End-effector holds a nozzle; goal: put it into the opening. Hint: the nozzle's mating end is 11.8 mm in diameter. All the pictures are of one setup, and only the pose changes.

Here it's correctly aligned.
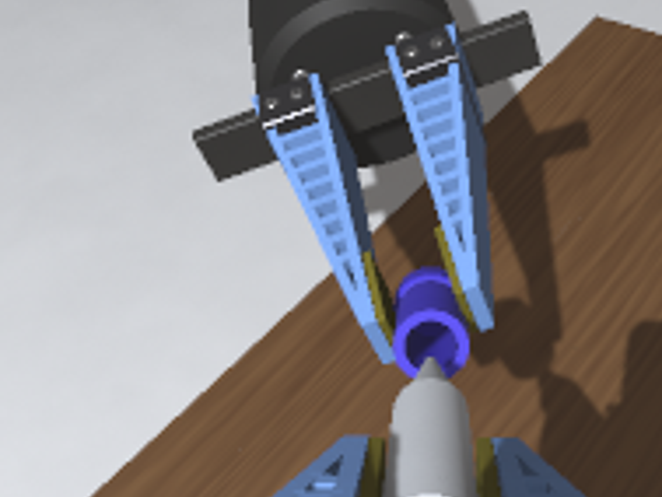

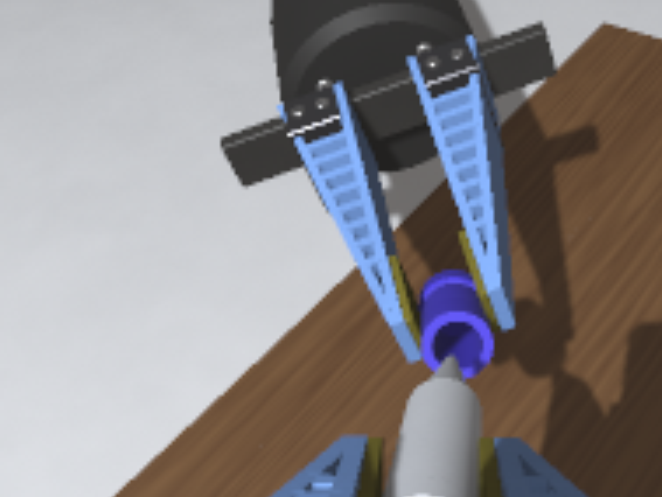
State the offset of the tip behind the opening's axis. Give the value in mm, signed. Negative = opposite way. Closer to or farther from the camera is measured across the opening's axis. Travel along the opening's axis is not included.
-3

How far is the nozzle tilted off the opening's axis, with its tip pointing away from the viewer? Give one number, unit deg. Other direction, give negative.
0

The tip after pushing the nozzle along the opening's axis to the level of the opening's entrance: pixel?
(449, 333)

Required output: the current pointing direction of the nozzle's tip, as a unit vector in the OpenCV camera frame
[0.06, -0.01, 1.00]

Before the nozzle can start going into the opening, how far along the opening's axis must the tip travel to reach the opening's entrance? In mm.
Unclear at this size: roughly 8 to 33 mm. A closer look would settle it.

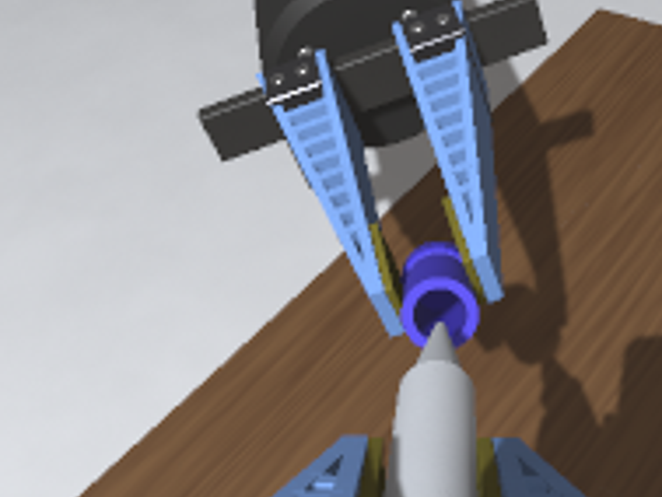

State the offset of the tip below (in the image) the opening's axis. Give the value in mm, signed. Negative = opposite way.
0

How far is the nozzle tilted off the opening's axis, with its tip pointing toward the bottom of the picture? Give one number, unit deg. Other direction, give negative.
-8

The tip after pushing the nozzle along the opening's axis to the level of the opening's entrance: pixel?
(439, 315)

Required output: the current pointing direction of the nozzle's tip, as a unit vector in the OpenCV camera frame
[0.03, -0.13, 0.99]

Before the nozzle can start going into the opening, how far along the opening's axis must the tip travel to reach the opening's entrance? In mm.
Unclear from nearly end-on: roughly 0 to 20 mm. A look from the side would settle it.

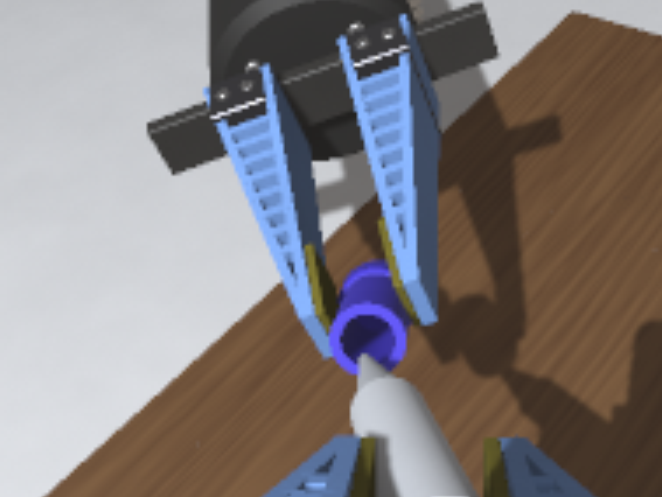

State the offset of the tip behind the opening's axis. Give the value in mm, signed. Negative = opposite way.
+1

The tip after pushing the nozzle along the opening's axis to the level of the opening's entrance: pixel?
(368, 347)

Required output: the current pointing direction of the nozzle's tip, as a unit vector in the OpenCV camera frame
[-0.19, -0.02, 0.98]

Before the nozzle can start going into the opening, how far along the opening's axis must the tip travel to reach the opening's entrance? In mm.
Unclear at this size: roughly 0 to 18 mm. A closer look would settle it.

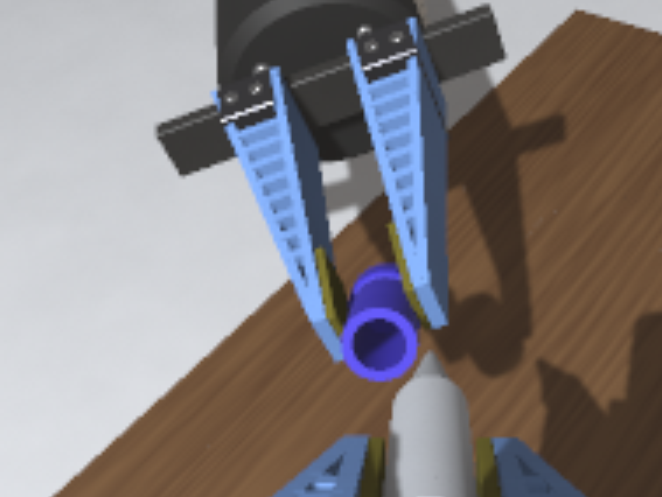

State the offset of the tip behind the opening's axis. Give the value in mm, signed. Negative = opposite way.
-1

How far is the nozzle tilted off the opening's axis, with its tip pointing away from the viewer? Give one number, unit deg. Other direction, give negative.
-1

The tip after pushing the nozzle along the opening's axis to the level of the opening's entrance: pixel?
(430, 344)

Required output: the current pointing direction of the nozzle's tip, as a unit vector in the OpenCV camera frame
[0.00, -0.02, 1.00]

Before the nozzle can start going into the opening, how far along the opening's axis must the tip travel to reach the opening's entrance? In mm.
Unclear at this size: roughly 0 to 18 mm. A closer look would settle it.

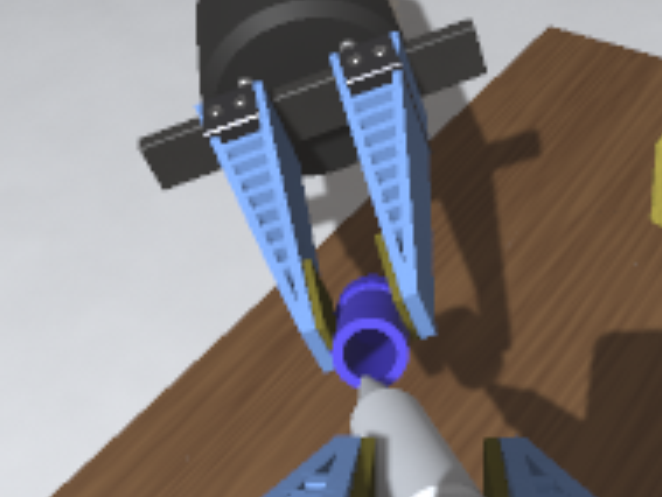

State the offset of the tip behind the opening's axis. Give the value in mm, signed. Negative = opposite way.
+3

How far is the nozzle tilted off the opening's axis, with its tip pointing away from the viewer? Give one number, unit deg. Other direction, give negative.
+4

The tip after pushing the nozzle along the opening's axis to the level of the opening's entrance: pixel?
(367, 365)

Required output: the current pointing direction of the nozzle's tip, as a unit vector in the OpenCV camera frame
[-0.19, 0.06, 0.98]

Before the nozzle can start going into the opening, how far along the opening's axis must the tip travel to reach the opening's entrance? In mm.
Unclear at this size: roughly 0 to 21 mm. A closer look would settle it.

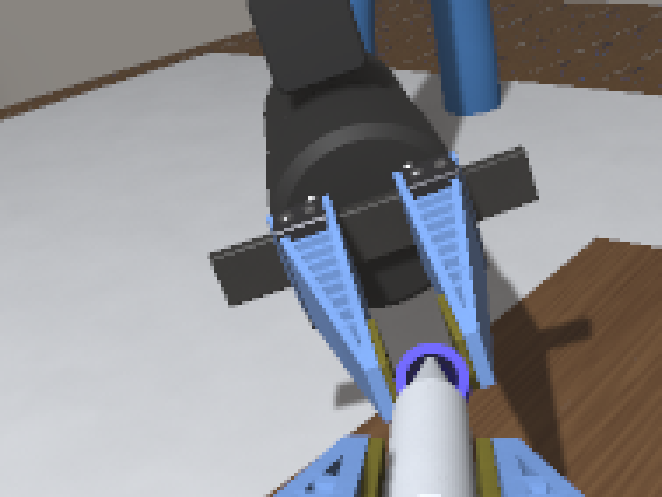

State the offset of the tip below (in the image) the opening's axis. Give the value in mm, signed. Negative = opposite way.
-3

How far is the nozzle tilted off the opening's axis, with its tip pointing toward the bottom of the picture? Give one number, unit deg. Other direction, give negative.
-20

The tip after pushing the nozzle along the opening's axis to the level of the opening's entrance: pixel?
(431, 367)

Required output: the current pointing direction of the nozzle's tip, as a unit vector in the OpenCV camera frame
[0.00, 0.00, 1.00]

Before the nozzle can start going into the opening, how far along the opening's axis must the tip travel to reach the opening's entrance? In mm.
Unclear from nearly end-on: roughly 3 to 26 mm. A look from the side would settle it.
